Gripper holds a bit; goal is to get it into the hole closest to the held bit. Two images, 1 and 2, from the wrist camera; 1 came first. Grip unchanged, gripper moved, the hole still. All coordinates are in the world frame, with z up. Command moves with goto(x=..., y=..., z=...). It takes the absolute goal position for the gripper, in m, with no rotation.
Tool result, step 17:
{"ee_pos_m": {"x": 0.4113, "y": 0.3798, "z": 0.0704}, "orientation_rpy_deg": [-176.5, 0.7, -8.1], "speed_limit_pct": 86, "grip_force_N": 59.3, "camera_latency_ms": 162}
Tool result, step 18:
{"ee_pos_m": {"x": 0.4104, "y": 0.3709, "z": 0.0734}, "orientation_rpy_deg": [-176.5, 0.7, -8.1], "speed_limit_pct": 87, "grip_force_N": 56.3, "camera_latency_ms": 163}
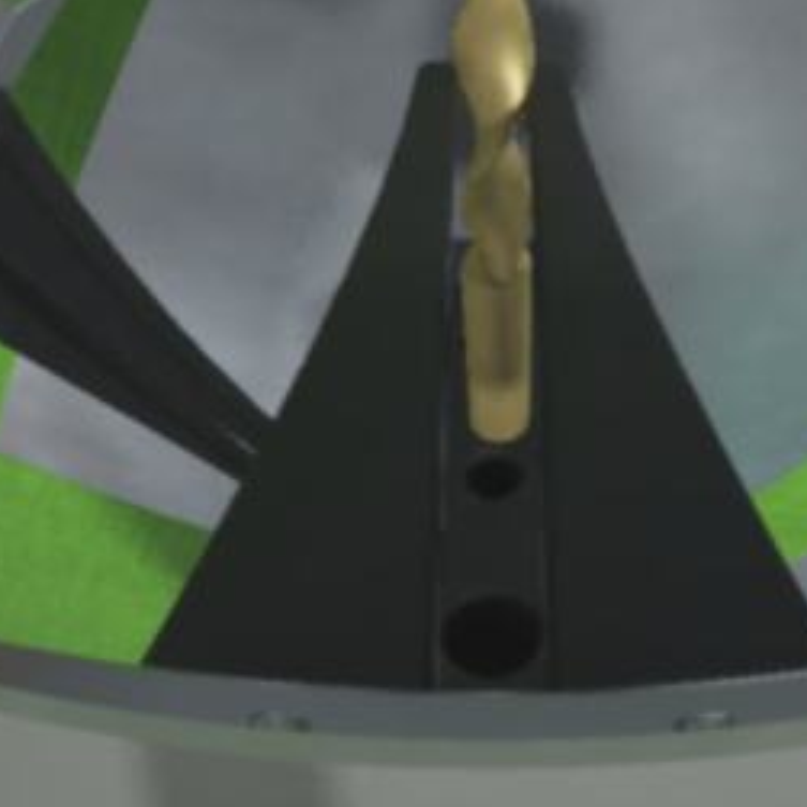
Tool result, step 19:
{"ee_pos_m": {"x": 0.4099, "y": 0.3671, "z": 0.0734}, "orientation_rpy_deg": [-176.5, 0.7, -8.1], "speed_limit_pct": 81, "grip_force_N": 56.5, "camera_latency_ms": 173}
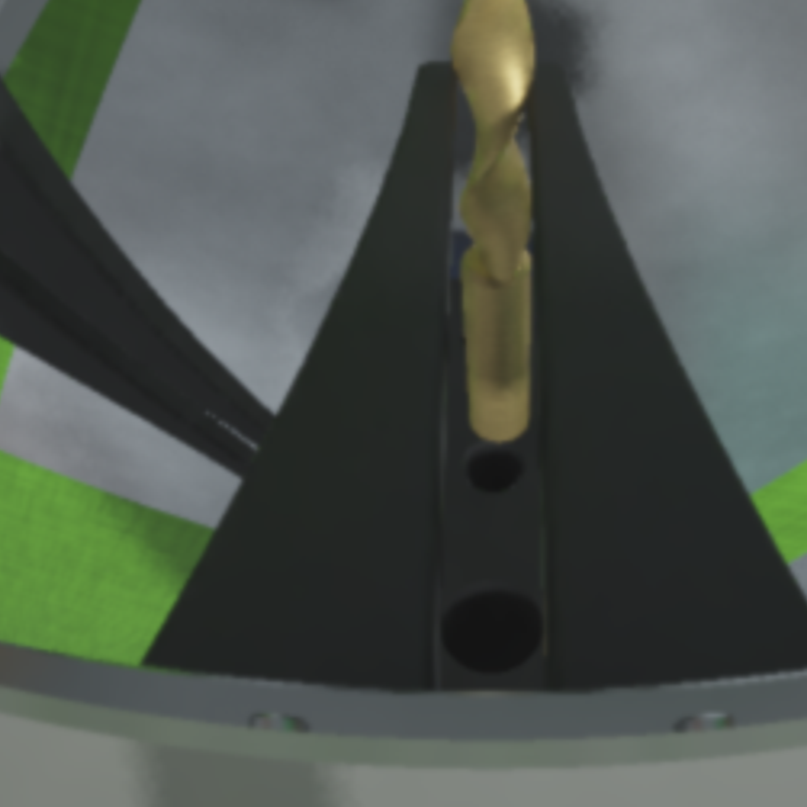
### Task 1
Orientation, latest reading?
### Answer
[-176.5, 0.7, -8.1]
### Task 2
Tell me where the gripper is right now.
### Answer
{"x": 0.4099, "y": 0.3671, "z": 0.0734}
